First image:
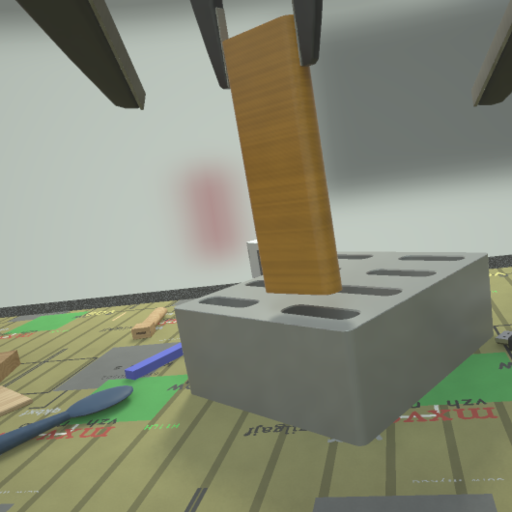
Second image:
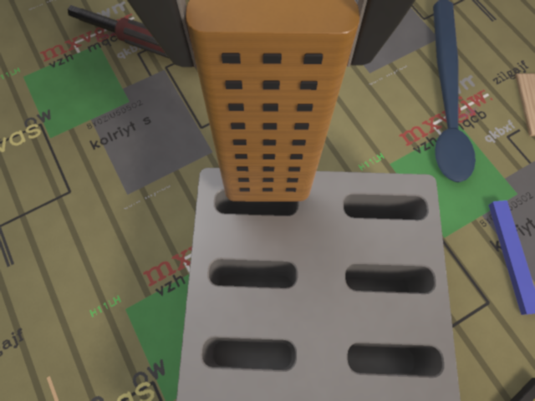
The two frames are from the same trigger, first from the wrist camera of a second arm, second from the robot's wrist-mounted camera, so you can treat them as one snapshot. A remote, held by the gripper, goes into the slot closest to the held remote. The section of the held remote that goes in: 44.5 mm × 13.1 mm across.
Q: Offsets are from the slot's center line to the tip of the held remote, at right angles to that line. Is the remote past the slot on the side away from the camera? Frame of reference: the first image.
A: Yes
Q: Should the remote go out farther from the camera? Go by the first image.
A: No
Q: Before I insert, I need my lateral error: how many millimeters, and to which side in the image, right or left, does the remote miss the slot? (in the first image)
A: 6.7 mm, left
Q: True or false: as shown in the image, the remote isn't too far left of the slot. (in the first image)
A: False
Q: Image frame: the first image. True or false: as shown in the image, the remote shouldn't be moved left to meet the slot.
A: True
